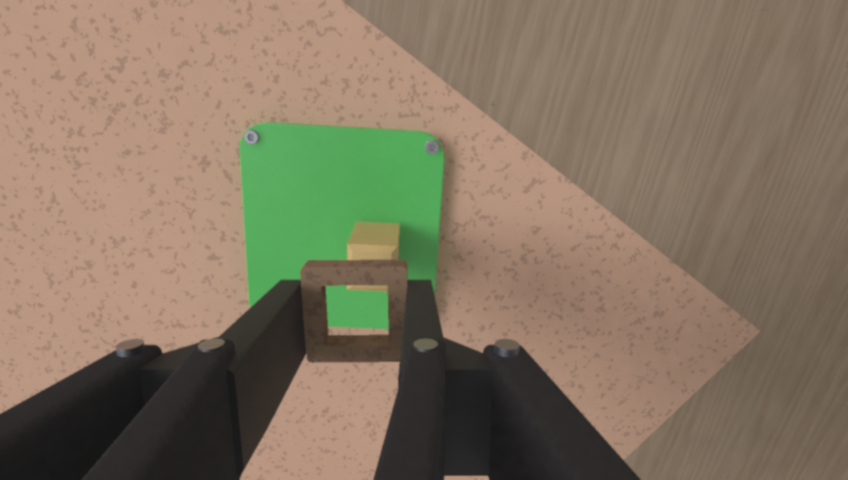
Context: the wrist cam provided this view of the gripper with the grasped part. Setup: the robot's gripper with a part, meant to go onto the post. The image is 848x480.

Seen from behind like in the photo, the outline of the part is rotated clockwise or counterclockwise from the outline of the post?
counterclockwise

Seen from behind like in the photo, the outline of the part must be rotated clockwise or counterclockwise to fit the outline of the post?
clockwise

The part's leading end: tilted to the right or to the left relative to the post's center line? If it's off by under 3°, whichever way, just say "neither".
neither

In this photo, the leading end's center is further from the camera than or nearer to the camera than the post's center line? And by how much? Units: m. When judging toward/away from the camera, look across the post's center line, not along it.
0.0010 m nearer

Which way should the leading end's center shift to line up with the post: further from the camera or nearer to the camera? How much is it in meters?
0.0010 m further
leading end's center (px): (358, 306)
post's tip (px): (371, 270)
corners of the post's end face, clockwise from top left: (352, 251), (391, 253), (390, 288), (351, 287)
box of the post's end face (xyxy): [351, 251, 391, 288]
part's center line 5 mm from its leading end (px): (356, 313)
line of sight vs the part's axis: 25°
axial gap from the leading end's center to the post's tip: 0.0322 m
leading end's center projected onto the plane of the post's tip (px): (368, 266)
